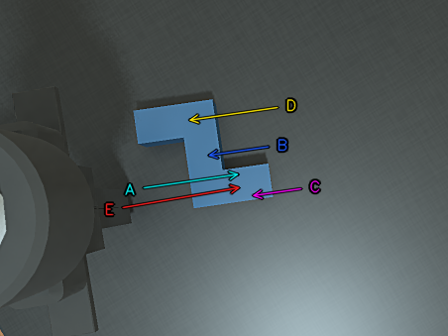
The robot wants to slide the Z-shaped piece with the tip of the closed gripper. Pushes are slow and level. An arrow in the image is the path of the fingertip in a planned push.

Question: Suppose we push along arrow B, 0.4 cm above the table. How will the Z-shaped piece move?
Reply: It slides along with almost no turn.
